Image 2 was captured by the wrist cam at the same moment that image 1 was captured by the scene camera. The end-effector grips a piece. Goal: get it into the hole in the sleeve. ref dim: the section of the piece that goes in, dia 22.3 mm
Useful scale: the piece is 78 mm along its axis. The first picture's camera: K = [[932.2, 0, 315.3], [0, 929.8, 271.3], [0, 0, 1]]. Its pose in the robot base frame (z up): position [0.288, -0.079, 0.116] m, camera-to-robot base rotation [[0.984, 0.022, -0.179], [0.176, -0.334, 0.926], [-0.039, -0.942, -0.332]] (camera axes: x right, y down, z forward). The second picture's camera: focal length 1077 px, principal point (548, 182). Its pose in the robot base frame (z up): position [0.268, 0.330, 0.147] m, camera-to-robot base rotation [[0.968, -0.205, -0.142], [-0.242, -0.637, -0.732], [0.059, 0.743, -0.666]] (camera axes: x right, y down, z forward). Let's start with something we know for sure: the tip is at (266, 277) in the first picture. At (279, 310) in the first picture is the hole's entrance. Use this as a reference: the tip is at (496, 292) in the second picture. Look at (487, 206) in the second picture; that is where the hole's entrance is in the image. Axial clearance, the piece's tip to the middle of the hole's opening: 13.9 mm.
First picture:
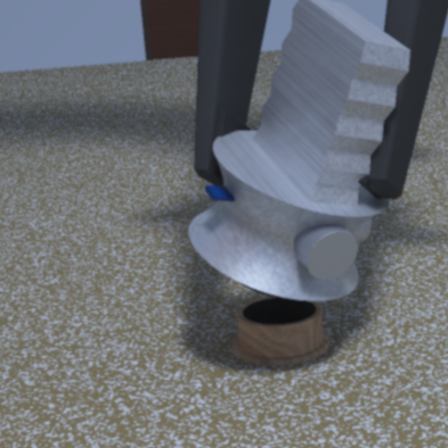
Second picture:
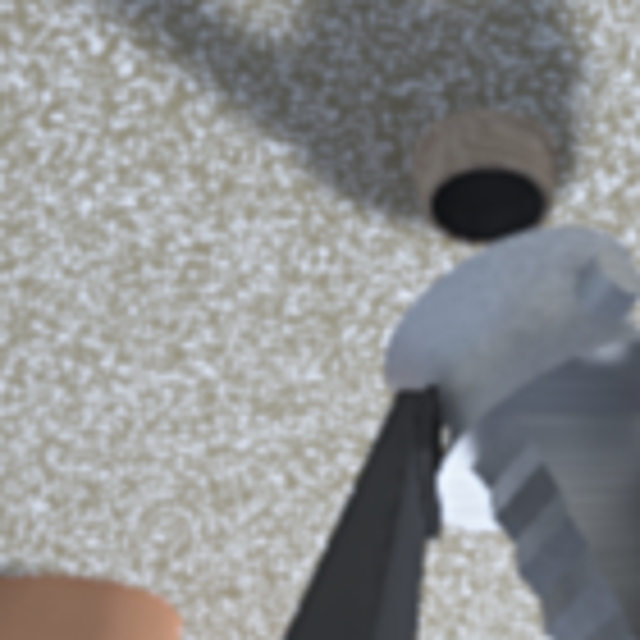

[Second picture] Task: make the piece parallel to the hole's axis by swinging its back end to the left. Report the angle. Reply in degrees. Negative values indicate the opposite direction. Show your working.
Tip at (496, 292)
50 mm back along its center line: (619, 517)
If it were straight, that would be at (504, 548)
The difference has a component of 115.9 px to the right
At about 6.26 px/mm, that's 115.9 / 6.26 = 18.5 mm
Its back end leans asin(18.5 / 50) = 22° that way, so its tip points to the left
Final answer: 22
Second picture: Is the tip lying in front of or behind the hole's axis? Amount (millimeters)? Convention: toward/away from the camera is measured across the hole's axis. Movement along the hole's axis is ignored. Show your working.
The second picture: tip at (496, 292), hole at (487, 206)
The first picture: tip at (266, 277), hole at (279, 310)
Let g be the gap along the axis, d the offset away from the second picture's camera, and s the offset to the right in the second picture
s ≈ 1.1 mm
In the second picture it looks 16.4 mm out along the axis: 0.76 g + 0.65 d = 16.4
In the first picture it looks 9.8 mm out along the axis: 0.93 g - 0.32 d - 0.18 s = 9.8
Solving: g = 13.9 mm, d = 9.0 mm
Final answer: 9.0 mm behind
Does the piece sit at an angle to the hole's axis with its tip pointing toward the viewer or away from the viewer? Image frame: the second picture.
away
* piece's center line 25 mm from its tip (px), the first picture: (291, 202)
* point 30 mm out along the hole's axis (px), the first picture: (274, 215)
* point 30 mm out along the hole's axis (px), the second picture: (491, 337)
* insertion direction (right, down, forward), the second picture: [-0.06, -0.74, 0.67]
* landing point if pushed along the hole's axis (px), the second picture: (494, 235)
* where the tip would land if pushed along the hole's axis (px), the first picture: (268, 321)
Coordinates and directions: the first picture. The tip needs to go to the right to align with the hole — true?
yes
